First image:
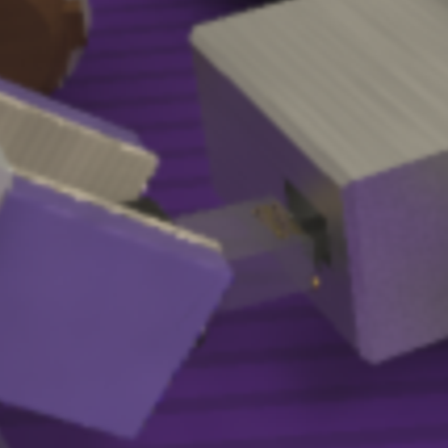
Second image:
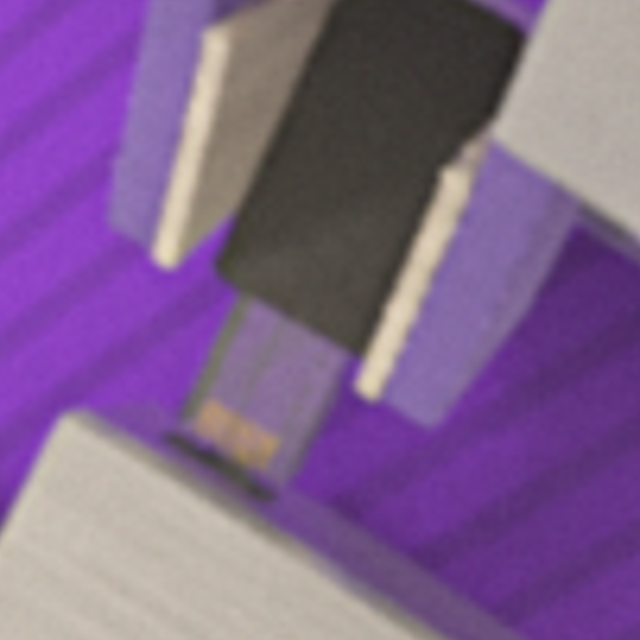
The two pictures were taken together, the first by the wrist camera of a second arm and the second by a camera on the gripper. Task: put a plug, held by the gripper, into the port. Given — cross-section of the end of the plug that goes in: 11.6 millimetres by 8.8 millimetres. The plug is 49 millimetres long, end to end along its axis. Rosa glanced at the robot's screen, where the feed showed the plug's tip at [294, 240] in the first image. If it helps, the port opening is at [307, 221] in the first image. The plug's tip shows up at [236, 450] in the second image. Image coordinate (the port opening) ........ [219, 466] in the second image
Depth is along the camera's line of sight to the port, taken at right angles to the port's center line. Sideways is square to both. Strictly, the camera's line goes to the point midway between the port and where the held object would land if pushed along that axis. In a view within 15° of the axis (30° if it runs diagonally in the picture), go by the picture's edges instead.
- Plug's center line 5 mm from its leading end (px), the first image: [256, 250]
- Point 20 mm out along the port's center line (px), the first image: [149, 273]
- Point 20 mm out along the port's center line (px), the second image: [319, 285]
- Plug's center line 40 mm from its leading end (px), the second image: [418, 79]
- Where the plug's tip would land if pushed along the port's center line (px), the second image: [227, 466]
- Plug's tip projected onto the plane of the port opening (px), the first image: [308, 235]
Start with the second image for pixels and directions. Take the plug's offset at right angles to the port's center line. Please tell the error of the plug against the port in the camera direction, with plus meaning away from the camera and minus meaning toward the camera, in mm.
+2.1 mm
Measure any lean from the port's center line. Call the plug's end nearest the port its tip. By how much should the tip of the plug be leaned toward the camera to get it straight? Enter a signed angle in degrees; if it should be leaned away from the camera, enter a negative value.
5°
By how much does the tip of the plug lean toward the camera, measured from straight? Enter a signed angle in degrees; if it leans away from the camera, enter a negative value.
-5°
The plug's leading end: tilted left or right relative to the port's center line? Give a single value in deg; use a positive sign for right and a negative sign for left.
2
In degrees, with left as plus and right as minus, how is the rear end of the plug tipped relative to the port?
+2°
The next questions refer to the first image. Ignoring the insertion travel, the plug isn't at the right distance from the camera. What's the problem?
It's too far from the camera.
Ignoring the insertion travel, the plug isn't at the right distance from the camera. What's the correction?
Bring it closer to the camera.
